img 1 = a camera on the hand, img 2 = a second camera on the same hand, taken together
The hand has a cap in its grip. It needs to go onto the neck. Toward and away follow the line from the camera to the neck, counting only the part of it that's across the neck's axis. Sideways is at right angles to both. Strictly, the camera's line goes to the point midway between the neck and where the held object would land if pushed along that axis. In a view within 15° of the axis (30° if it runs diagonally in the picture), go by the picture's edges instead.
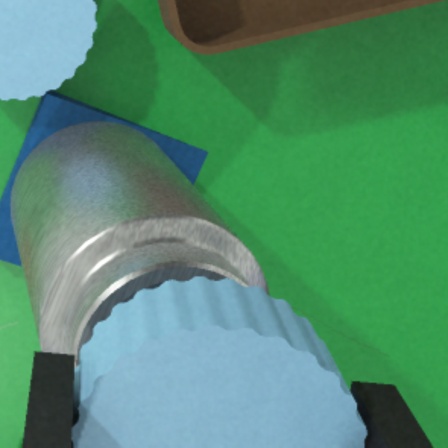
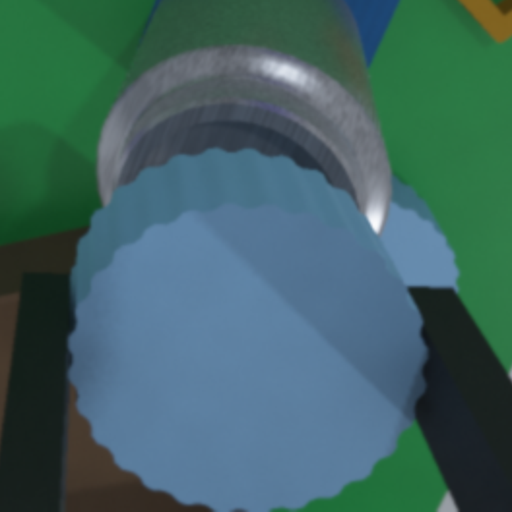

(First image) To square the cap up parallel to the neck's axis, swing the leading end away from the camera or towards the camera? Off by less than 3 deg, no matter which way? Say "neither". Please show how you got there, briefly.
Leading end at [202, 397]
10 mm back along its center line: [209, 427]
If it were straight, that would be at [218, 428]
The difference has a component of 3.9 px towards the camera
At about 4.31 px/mm, that's 3.9 / 4.31 = 0.9 mm
Its back end leans asin(0.9 / 10) = 5° that way, so its leading end points away from the camera
Answer: towards
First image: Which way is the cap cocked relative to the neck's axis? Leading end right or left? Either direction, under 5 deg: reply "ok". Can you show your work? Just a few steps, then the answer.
Leading end at [202, 397]
10 mm back along its center line: [209, 427]
If it were straight, that would be at [218, 428]
The difference has a component of 8.2 px left
At about 5.08 px/mm, that's 8.2 / 5.08 = 1.6 mm
Its back end leans asin(1.6 / 10) = 9° that way, so its leading end points right
Answer: right
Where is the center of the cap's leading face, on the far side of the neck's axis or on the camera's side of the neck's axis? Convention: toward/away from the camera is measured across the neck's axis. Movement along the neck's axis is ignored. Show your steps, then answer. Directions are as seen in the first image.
The first image: leading end at [202, 397], neck at [173, 357]
The second image: leading end at [227, 292], neck at [233, 215]
Let g be the gap along the axis, d the offset away from the first image's camera, and s the offset to the right in the first image
s ≈ 1.7 mm
In the first image it looks 9.5 mm out along the axis: 0.58 g + 0.81 d - 0.01 s = 9.5
In the second image it looks 13.1 mm out along the axis: 0.47 g - 0.74 d + 0.48 s = 13.1
Solving: g = 21.0 mm, d = -3.3 mm
Answer: camera's side
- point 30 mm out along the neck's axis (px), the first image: [216, 441]
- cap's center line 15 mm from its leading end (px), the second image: [240, 346]
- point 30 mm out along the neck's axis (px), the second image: [224, 303]
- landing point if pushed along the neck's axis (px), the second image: [234, 233]
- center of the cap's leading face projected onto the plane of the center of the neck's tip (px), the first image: [174, 343]
